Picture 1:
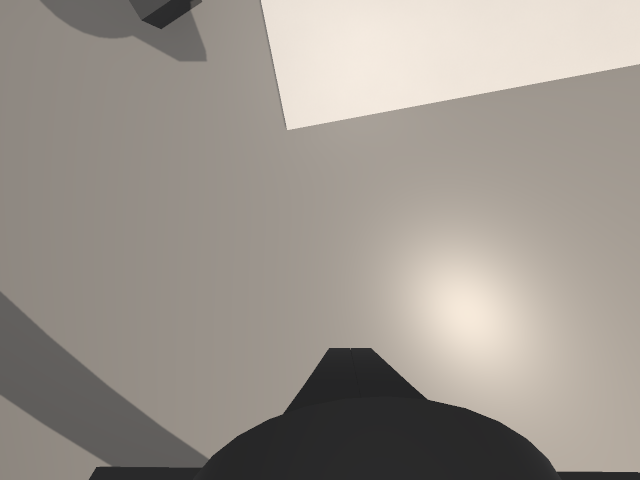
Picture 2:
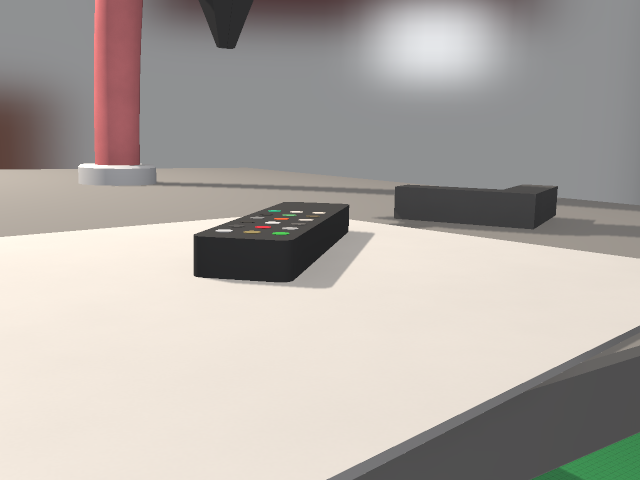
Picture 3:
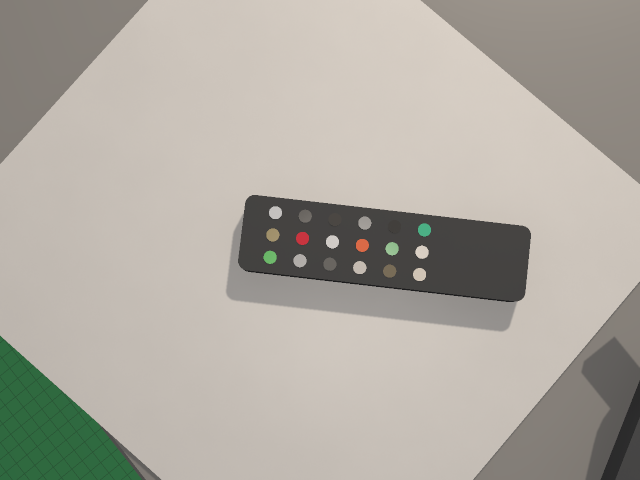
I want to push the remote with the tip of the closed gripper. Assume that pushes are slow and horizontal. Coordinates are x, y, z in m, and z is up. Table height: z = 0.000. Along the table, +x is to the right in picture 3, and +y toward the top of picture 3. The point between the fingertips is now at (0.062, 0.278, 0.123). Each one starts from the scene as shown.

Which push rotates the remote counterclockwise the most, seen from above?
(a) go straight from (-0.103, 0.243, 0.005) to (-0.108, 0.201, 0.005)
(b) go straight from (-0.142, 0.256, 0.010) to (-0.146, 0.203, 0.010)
(b)

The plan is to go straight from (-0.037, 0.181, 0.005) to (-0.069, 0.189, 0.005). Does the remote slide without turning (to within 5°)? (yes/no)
yes

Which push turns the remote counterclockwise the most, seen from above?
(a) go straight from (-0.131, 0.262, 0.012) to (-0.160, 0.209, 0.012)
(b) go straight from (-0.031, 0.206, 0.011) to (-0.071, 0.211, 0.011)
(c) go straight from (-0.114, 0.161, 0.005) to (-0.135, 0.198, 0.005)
(a)

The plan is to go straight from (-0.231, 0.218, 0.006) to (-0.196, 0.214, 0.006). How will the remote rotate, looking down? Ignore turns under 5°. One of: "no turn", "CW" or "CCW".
no turn

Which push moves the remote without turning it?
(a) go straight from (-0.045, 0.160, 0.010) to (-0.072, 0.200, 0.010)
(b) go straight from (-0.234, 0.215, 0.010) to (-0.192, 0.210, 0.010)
(b)
